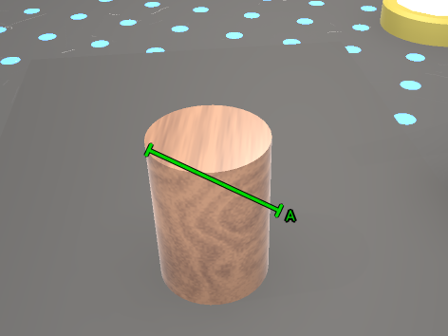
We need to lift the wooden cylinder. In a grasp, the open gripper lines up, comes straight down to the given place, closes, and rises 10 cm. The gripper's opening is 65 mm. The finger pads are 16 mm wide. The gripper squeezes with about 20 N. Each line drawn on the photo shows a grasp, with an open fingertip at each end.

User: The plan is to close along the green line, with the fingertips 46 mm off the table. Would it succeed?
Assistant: Yes.
